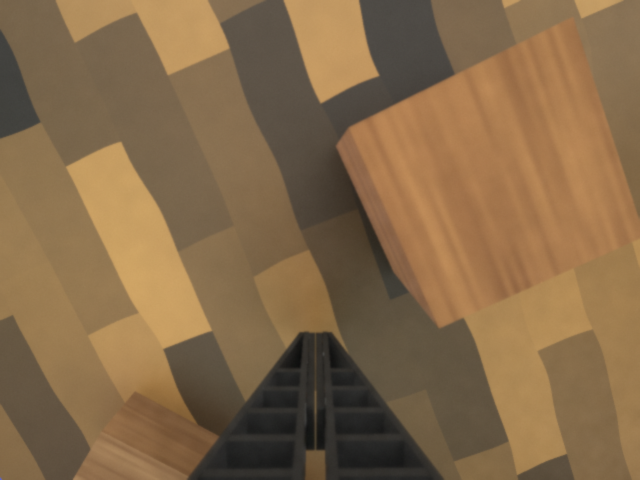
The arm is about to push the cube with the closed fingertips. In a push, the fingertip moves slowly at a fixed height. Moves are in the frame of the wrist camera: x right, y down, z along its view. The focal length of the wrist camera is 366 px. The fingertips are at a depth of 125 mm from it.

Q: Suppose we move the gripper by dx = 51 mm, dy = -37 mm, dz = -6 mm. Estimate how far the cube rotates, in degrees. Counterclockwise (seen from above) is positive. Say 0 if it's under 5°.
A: 37

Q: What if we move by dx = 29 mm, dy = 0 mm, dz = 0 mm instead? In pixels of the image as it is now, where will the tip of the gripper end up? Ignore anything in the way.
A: (400, 347)

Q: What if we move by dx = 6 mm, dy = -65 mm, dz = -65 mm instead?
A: (349, 71)

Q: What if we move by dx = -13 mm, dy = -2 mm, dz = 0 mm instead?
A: (276, 340)
